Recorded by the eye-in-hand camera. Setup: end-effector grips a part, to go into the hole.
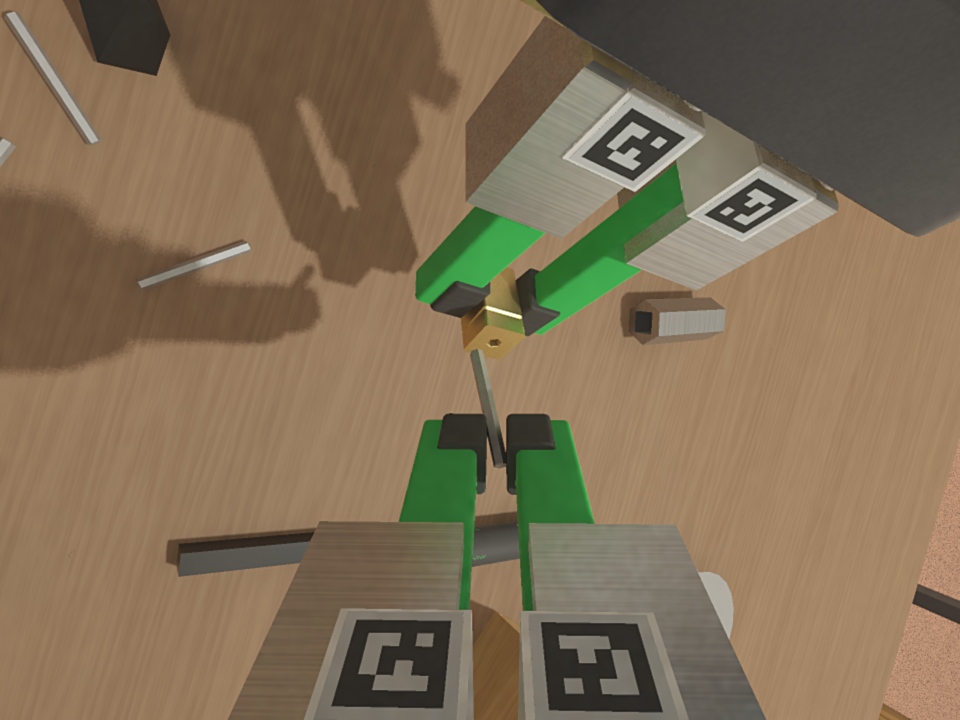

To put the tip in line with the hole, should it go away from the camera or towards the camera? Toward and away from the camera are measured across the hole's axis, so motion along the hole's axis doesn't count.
Away
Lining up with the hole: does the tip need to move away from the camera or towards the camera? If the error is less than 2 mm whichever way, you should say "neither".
Away
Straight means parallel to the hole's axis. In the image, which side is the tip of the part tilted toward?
Left
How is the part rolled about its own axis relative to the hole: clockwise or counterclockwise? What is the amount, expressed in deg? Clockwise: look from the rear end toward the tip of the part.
Hard to tell from this view: somewhere between 10.0 degrees clockwise and 22.0 degrees counterclockwise. I'd look again from closer, or from another side.
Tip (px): (476, 352)
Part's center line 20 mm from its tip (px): (491, 420)
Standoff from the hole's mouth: 5 mm
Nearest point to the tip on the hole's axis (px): (496, 357)
